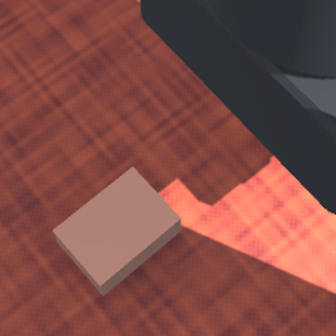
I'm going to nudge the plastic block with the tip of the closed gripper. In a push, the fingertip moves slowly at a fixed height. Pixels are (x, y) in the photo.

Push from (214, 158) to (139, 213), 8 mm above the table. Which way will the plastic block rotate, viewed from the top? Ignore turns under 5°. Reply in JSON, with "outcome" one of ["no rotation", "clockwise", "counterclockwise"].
{"outcome": "no rotation"}
